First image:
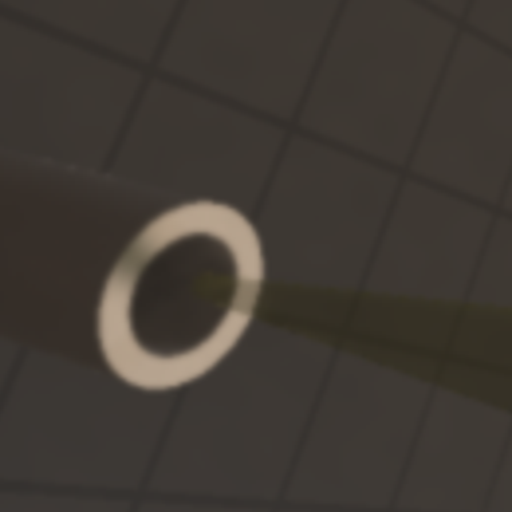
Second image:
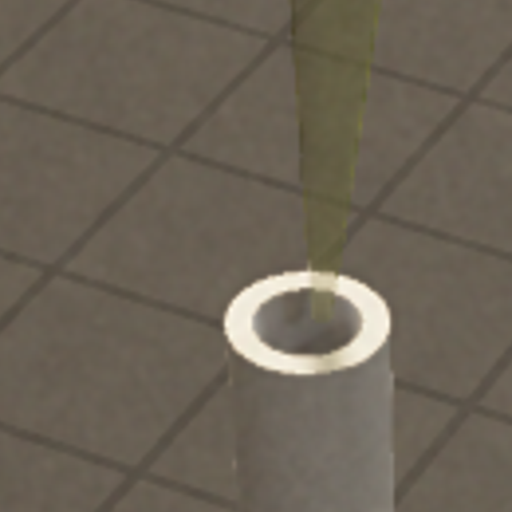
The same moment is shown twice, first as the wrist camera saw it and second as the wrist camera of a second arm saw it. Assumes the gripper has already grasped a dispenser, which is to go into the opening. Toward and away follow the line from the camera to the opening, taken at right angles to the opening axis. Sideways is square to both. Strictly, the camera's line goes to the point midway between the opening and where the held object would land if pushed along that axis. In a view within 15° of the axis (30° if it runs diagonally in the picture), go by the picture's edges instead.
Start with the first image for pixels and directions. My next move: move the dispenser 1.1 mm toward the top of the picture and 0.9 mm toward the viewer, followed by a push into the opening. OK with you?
Not yet. That move goes the wrong way. Swing the dispenser's back end 2° toward the bottom of the picture and 3° toward the viewer, pivoting on its tip. Move the dispenser 1.1 mm toward the bottom of the picture and 0.9 mm toward the viewer. Then push it straight in.
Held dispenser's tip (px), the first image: [201, 285]
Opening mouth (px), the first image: [185, 294]
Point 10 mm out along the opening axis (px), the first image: [271, 320]
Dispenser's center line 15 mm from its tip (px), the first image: [342, 318]
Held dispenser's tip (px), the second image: [321, 317]
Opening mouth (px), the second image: [307, 322]
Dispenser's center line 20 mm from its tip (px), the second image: [329, 133]
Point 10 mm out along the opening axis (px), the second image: [303, 233]
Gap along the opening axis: 0.2 mm
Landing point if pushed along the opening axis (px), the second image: [321, 318]
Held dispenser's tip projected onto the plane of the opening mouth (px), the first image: [199, 284]
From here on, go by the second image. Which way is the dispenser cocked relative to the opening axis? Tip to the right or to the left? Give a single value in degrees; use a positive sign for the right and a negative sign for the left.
-4
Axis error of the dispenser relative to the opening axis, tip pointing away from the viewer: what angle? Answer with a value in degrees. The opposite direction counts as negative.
0
